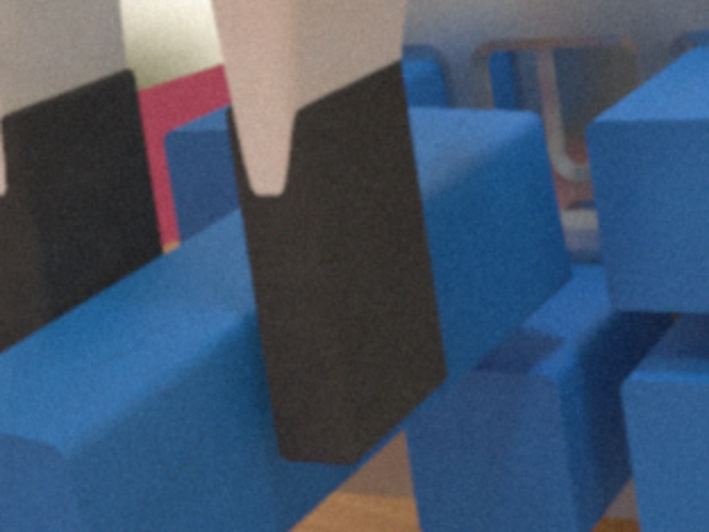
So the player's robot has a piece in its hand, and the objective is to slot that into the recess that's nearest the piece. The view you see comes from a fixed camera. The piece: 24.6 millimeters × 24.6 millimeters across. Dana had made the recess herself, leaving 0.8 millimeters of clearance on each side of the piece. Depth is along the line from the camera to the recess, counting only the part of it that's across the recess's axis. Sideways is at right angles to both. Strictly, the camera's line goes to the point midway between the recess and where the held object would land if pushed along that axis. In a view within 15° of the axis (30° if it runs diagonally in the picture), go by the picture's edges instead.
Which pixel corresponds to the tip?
(484, 193)

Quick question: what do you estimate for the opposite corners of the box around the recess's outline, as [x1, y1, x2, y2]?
[478, 46, 654, 216]

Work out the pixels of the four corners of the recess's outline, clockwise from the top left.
(478, 53), (631, 46), (654, 216), (502, 215)

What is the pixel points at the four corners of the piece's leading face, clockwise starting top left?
(397, 107), (540, 111), (574, 284), (432, 269)

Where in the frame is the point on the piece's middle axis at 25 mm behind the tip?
(367, 280)

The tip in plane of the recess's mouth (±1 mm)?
No

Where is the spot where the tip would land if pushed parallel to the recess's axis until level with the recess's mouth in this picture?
(568, 133)

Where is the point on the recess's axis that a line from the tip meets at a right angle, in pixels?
(480, 193)

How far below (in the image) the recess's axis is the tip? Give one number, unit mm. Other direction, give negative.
+0.3

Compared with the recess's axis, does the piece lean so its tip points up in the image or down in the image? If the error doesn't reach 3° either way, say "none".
none

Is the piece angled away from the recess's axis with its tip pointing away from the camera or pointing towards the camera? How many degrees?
10° towards

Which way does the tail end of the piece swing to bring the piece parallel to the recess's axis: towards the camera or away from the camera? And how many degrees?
10° towards

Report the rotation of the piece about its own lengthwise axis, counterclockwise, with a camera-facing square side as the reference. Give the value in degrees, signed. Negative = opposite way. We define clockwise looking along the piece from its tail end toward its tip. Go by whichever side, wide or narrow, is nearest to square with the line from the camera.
-31
